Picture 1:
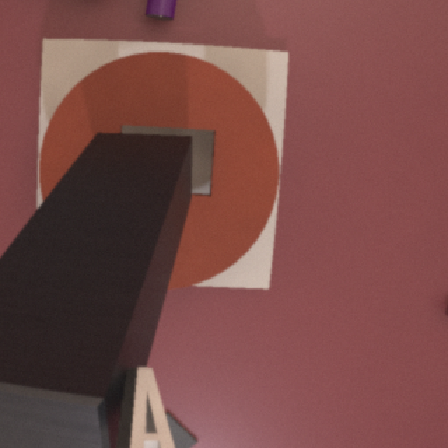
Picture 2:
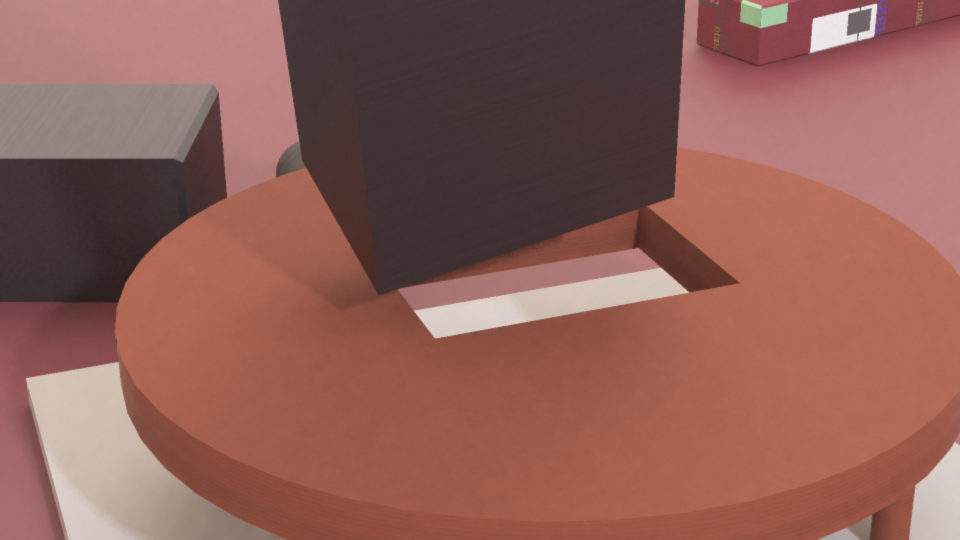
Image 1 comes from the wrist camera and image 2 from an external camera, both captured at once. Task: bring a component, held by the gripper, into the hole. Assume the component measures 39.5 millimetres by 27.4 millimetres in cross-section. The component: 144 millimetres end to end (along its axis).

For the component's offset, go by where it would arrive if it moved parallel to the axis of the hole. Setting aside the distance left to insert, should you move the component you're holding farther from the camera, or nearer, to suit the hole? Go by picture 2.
Farther
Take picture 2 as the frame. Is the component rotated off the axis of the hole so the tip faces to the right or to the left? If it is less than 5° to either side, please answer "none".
none
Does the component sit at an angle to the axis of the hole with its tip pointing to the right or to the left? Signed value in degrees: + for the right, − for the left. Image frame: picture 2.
1
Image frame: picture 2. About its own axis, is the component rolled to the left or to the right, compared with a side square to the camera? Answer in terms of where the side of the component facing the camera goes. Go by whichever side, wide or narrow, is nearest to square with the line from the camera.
Right
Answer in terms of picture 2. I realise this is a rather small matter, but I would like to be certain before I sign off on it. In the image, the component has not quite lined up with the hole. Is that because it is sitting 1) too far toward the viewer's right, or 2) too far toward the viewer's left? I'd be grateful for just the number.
2
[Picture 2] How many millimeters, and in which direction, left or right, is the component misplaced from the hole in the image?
8 mm, left
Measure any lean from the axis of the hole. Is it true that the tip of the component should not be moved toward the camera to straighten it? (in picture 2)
No
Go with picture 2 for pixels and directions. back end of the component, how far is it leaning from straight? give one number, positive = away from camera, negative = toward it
-19°
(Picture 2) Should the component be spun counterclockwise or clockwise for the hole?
Clockwise
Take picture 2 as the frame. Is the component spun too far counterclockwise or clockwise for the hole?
Counterclockwise
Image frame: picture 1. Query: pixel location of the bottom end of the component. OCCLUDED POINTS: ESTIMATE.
[145, 163]
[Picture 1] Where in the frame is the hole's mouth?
[166, 160]
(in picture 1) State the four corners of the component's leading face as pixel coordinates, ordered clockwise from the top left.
[101, 134], [189, 137], [189, 193], [104, 188]
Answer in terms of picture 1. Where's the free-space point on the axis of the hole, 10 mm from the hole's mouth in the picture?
[166, 163]
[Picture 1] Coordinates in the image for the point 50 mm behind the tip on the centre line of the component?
[118, 220]
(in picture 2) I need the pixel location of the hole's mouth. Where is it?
[546, 263]
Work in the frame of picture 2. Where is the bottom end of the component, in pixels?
[485, 185]
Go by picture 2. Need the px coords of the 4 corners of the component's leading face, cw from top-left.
[314, 170], [573, 90], [660, 201], [385, 293]
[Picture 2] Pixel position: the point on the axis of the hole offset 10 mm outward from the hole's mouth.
[547, 193]
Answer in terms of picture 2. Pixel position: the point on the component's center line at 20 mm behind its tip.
[478, 58]
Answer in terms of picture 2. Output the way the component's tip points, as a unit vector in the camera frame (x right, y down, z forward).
[0.04, 0.72, 0.70]
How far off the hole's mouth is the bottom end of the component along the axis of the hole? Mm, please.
13 mm
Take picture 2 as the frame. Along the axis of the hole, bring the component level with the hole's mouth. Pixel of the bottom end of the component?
[485, 275]
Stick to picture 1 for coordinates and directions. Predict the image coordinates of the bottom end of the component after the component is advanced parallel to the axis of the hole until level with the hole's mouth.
[146, 161]
